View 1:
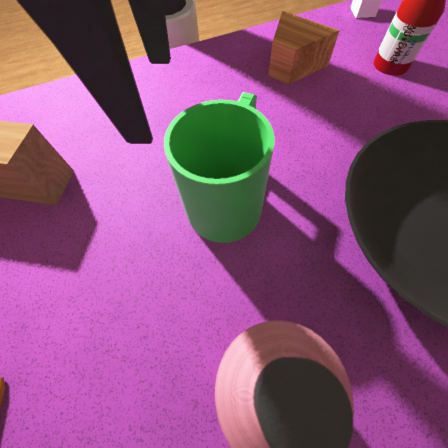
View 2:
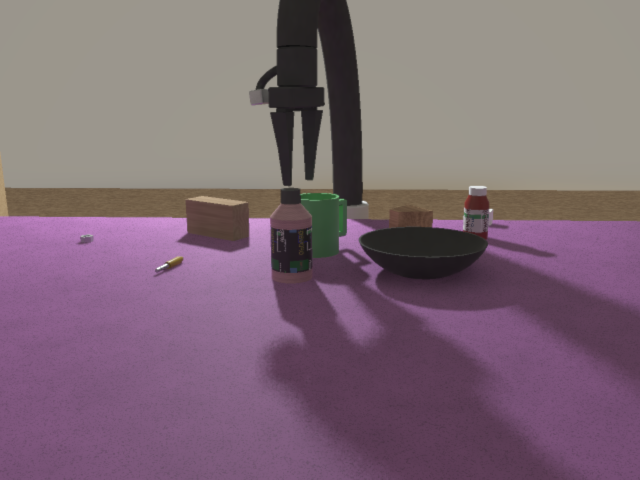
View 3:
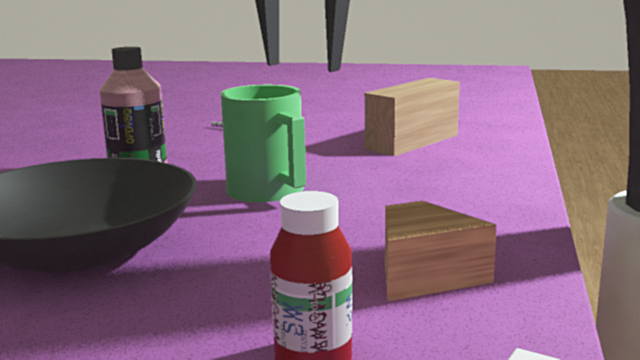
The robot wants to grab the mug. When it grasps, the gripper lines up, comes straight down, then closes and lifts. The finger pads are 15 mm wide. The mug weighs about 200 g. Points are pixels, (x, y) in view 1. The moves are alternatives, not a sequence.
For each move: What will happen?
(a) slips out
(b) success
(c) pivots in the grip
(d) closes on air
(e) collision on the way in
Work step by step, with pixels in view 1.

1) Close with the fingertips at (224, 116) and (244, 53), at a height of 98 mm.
Way in: clear.
Between the pads: nothing. They close 5 mm short of it.
Answer: d

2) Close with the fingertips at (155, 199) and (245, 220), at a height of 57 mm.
Way in: clear.
The fingers overlap it by 36 mm from their tips.
They meet a corner or a slope.
That's too steep for friction to hold.
Answer: a

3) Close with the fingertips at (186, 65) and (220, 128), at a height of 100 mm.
Way in: clear.
Between the pads: nothing. They close 7 mm short of it.
Answer: d
